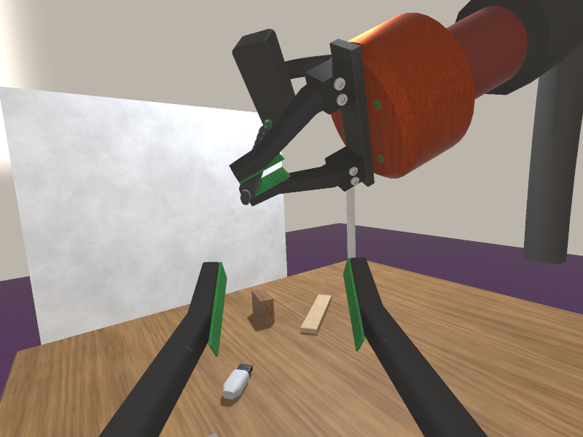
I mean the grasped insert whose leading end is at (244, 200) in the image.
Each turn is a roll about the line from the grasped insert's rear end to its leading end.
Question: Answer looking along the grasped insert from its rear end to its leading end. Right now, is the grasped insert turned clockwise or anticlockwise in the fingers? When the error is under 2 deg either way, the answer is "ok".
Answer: anticlockwise
